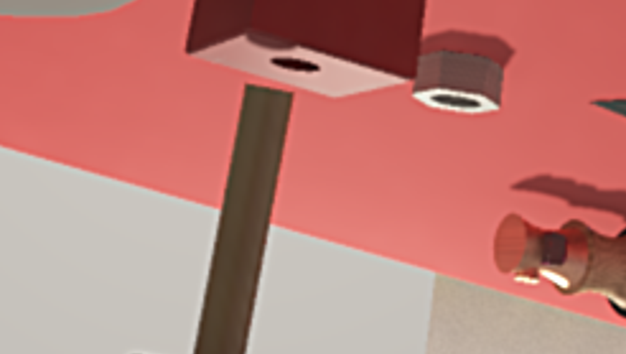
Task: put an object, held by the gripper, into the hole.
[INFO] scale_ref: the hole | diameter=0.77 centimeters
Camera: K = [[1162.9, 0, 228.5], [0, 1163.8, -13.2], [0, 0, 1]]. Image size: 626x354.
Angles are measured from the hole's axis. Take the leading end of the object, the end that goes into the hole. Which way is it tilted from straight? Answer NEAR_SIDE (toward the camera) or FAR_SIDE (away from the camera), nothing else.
NEAR_SIDE
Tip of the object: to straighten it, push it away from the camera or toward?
Away
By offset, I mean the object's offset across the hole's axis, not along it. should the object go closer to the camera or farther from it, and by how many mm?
farther from the camera, 2.4 mm
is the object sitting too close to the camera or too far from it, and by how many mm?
too close to the camera, 2.4 mm
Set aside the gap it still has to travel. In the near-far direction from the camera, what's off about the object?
It's too near the camera.
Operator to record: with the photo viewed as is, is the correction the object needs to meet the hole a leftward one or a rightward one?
Rightward
